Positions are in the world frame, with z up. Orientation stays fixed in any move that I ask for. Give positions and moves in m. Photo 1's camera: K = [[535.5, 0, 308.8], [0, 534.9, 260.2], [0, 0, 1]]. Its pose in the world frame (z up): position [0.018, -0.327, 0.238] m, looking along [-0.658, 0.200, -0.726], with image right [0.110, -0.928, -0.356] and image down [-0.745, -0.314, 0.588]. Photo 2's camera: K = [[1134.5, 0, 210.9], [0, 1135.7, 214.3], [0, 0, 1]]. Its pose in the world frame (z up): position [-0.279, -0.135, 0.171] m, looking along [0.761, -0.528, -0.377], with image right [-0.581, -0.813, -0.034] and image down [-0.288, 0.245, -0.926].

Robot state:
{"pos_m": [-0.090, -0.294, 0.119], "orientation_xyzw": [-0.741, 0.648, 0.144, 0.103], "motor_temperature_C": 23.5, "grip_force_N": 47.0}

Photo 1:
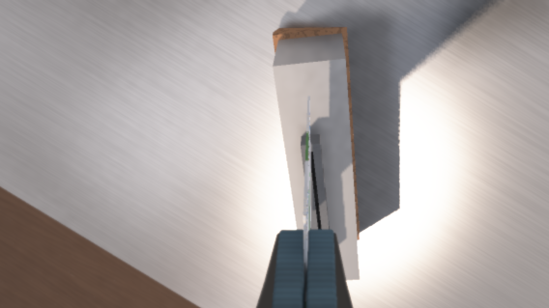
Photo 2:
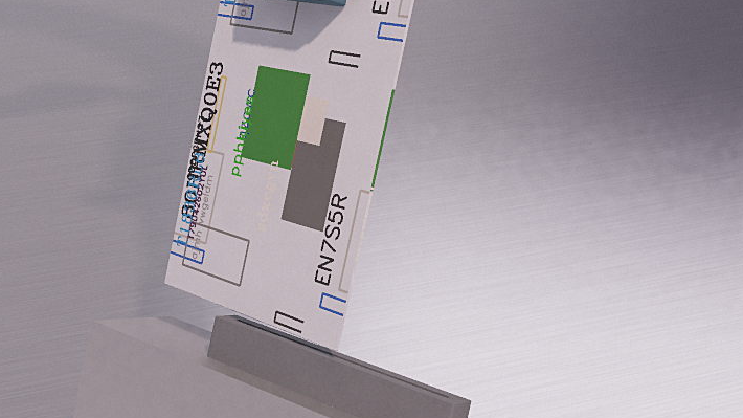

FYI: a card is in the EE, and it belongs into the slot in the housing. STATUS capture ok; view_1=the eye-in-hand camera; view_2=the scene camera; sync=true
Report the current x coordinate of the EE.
-0.090
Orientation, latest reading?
[-0.741, 0.648, 0.144, 0.103]
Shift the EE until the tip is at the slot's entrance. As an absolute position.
[-0.114, -0.300, 0.117]
